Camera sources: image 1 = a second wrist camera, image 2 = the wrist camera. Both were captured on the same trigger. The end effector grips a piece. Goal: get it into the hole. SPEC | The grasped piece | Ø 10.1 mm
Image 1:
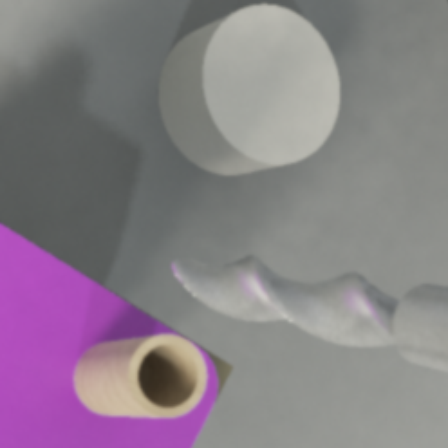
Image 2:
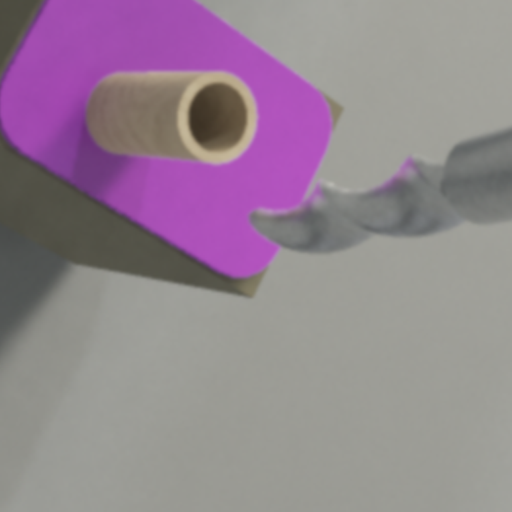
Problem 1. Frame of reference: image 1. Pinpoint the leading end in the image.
(197,276)

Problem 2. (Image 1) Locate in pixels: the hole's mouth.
(168,376)

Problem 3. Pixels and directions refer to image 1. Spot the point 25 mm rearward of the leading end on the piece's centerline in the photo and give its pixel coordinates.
(283,294)

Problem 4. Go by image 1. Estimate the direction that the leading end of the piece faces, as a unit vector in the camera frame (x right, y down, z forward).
[-0.58, -0.15, 0.80]

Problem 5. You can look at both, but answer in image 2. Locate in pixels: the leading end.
(277,227)

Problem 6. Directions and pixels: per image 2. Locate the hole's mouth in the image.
(218,117)

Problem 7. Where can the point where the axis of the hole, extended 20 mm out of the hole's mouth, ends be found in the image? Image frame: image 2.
(288,120)

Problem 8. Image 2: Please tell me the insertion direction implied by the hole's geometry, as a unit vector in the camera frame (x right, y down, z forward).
[-0.56, -0.01, 0.83]

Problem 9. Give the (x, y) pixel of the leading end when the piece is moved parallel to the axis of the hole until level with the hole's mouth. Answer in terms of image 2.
(221,218)

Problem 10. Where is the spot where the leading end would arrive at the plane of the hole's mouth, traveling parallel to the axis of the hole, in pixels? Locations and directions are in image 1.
(162,284)

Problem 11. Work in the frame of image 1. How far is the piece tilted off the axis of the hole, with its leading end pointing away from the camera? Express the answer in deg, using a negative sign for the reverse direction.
-7

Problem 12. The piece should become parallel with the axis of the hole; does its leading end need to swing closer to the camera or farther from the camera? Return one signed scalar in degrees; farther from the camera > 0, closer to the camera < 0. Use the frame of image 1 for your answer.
7

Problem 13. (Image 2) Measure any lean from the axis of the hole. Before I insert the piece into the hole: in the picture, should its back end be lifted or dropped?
Dropped

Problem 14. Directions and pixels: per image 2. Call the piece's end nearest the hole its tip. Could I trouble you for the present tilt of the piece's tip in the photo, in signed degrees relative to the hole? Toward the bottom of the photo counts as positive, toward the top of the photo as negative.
+10°
